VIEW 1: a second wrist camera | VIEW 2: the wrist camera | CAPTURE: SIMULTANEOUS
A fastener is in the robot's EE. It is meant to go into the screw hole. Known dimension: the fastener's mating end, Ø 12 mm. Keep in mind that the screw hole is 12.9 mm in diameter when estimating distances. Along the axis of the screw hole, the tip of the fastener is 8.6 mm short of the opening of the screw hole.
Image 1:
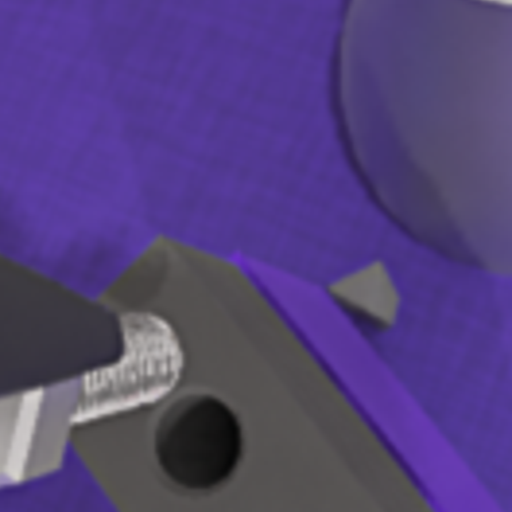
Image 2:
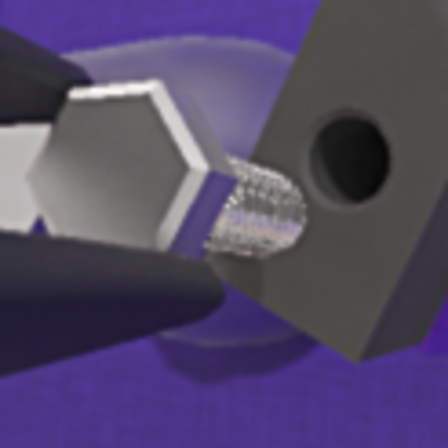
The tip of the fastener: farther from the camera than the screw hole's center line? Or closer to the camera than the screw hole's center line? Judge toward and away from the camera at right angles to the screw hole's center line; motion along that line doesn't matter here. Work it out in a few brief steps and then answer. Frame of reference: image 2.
Image 2: tip at (266, 214), screw hole at (346, 160)
Image 1: tip at (140, 357), screw hole at (194, 441)
Let g be the gap along the axis, d the offset away from image 2's camera, and s the offset downward in image 2
s ≈ 8.1 mm
In image 2 it looks 10.4 mm out along the axis: 0.4 g + 0.91 d - 0.06 s = 10.4
In image 1 it looks 7.4 mm out along the axis: 0.4 g - 0.36 d + 0.84 s = 7.4
Solving: g = 8.8 mm, d = 8.1 mm
Answer: farther
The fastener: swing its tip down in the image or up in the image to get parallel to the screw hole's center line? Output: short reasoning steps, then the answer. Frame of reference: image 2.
Tip at (266, 214)
30 mm back along its center line: (178, 191)
If it were straight, that would be at (149, 216)
The difference has a component of 26.0 px up in the image
At about 8.54 px/mm, that's 26.0 / 8.54 = 3.0 mm
Its rear end leans asin(3.0 / 30) = 6° that way, so its tip points down in the image
Answer: up
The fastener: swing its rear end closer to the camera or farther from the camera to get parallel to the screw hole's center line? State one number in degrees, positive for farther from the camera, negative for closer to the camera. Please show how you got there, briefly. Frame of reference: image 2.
Tip at (266, 214)
30 mm back along its center line: (178, 191)
If it were straight, that would be at (149, 216)
The difference has a component of 26.8 px closer to the camera
At about 7.2 px/mm, that's 26.8 / 7.2 = 3.7 mm
Its rear end leans asin(3.7 / 30) = 7° that way, so its tip points farther from the camera
Answer: 7
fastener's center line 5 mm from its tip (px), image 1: (125, 360)
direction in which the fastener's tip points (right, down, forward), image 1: [0.45, -0.13, 0.89]
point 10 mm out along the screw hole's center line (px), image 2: (316, 157)
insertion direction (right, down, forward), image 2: [0.50, -0.02, 0.87]
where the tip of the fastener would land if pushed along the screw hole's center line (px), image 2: (293, 214)
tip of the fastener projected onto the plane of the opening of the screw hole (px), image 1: (168, 362)
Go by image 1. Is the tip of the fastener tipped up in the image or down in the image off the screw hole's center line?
up
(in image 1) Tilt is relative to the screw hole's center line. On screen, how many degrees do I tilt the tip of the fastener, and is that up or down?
9°, down
